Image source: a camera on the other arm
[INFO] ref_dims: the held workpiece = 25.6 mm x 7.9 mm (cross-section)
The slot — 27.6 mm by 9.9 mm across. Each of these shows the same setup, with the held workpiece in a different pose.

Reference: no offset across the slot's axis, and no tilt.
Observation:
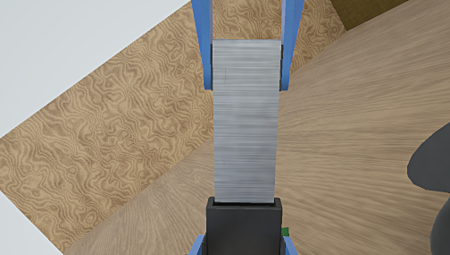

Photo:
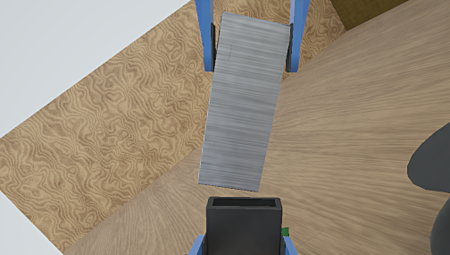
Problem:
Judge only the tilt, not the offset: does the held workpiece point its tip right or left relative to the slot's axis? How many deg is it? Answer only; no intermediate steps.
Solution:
Left, 9.6 degrees
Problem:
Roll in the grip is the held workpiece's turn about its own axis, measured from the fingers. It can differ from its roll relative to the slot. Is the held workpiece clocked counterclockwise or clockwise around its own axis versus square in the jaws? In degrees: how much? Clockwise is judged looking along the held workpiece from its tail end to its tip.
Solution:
Counterclockwise, 7.0 degrees
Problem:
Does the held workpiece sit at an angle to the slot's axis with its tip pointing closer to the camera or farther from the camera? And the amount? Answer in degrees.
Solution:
Farther, 0.3 degrees
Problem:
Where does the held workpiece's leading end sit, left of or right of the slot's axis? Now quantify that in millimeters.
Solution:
Left, 7.3 mm
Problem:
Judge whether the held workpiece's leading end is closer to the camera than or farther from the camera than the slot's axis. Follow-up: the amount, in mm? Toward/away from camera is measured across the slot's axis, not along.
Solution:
Closer, 2.6 mm
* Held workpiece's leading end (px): x=227, y=185
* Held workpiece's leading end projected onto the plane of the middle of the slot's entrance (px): x=227, y=204
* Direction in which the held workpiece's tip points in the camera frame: [-0.17, 0.91, 0.37]
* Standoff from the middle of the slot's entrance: 8.5 mm

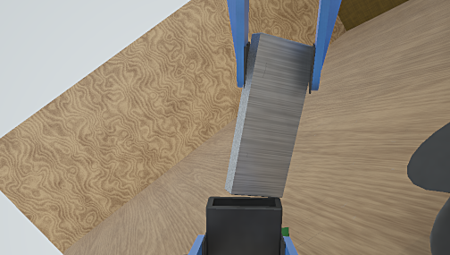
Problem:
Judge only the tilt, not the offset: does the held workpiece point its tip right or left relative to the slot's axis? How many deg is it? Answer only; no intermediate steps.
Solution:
Left, 9.8 degrees
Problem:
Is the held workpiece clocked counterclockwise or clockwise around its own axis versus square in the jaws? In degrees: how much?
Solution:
Counterclockwise, 30.3 degrees
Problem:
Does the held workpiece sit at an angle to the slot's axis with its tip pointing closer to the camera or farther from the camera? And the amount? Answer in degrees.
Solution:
Closer, 3.7 degrees
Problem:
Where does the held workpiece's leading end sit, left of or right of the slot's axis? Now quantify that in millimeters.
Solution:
Right, 4.1 mm
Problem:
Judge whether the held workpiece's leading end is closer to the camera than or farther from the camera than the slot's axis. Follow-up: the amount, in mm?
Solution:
Farther, 4.6 mm
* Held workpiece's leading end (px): x=253, y=193
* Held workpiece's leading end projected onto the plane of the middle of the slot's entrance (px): x=253, y=198
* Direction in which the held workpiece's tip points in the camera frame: [-0.18, 0.93, 0.31]
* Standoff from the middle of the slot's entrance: 2.4 mm

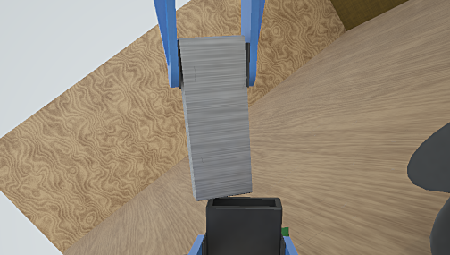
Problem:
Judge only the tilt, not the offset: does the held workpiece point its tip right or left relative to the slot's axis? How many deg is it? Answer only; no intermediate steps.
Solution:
Right, 4.1 degrees
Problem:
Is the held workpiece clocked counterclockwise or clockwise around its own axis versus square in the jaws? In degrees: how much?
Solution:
Counterclockwise, 2.4 degrees
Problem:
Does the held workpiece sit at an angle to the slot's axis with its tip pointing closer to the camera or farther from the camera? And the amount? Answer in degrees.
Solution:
0.0 degrees
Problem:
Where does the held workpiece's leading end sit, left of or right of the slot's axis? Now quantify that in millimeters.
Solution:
Left, 9.6 mm
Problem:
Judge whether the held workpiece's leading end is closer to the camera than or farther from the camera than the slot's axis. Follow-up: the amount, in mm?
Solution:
Farther, 3.9 mm
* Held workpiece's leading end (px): x=222, y=194
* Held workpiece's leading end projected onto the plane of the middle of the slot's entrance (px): x=222, y=199
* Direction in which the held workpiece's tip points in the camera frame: [0.06, 0.93, 0.37]
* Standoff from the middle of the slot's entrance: 2.1 mm

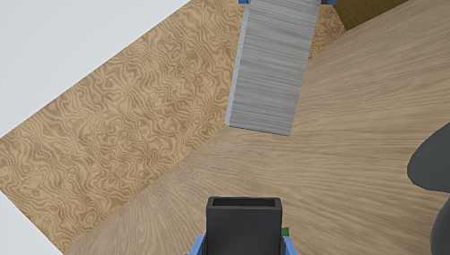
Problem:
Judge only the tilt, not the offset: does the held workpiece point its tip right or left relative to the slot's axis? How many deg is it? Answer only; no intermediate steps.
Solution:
Left, 10.3 degrees
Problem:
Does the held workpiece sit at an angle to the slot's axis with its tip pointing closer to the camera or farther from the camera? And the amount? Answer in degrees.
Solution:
Closer, 2.5 degrees
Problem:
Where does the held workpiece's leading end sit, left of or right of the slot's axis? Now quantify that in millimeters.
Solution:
Right, 4.7 mm
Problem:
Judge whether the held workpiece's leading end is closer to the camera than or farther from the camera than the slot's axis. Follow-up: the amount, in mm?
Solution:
Closer, 3.6 mm
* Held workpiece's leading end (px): x=256, y=130
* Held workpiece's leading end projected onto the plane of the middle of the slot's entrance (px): x=254, y=205
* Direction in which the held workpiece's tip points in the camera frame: [-0.19, 0.93, 0.33]
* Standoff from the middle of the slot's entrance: 32.1 mm

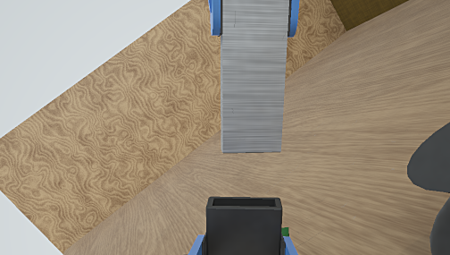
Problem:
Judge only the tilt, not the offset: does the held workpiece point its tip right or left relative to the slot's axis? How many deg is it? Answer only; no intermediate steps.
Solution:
Left, 0.3 degrees
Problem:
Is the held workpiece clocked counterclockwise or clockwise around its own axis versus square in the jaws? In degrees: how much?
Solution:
0.0 degrees
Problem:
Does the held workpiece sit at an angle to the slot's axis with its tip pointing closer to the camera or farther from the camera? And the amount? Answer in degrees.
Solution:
Closer, 0.3 degrees
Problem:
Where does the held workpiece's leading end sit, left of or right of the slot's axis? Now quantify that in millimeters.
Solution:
Right, 2.4 mm
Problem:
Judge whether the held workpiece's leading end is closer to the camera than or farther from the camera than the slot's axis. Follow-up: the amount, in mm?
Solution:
Farther, 7.9 mm
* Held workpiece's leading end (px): x=250, y=151
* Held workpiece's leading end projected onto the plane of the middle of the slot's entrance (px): x=249, y=196
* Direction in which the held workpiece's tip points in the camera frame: [-0.01, 0.93, 0.36]
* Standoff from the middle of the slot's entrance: 21.1 mm

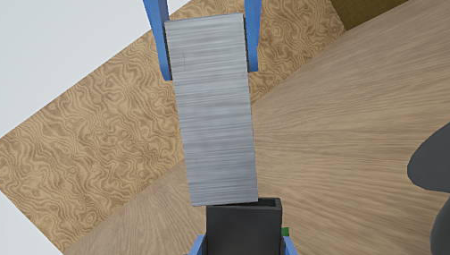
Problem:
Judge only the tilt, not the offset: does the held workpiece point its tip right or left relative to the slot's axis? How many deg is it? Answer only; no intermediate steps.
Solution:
Right, 6.1 degrees
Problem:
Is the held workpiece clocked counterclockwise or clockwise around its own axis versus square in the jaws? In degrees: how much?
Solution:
0.0 degrees
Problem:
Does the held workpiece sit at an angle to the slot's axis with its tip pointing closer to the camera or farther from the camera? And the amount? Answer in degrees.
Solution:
Closer, 0.6 degrees
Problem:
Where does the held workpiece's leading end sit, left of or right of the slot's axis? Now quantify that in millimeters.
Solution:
Left, 7.7 mm
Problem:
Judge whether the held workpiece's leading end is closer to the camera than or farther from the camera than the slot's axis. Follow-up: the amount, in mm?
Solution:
Closer, 18.2 mm
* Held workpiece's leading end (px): x=225, y=201
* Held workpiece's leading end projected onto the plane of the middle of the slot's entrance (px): x=225, y=217
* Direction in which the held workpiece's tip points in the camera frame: [0.10, 0.93, 0.36]
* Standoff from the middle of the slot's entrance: 6.9 mm

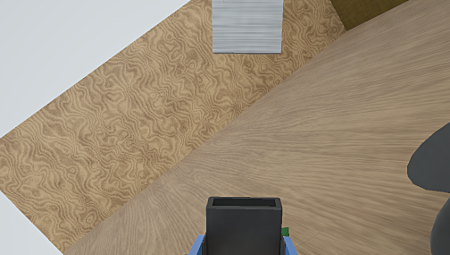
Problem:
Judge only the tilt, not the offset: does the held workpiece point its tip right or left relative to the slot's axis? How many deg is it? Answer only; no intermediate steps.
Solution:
0.0 degrees
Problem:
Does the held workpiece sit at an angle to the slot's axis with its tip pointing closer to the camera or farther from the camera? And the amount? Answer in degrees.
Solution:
Farther, 0.1 degrees
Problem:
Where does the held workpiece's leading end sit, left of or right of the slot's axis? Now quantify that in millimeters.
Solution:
0.0 mm
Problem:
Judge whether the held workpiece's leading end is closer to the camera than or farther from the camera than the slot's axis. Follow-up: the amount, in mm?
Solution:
Farther, 0.3 mm
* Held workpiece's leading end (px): x=246, y=54
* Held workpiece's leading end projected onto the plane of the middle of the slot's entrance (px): x=244, y=202
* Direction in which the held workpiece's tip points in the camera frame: [-0.01, 0.93, 0.37]
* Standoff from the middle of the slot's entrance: 60.4 mm
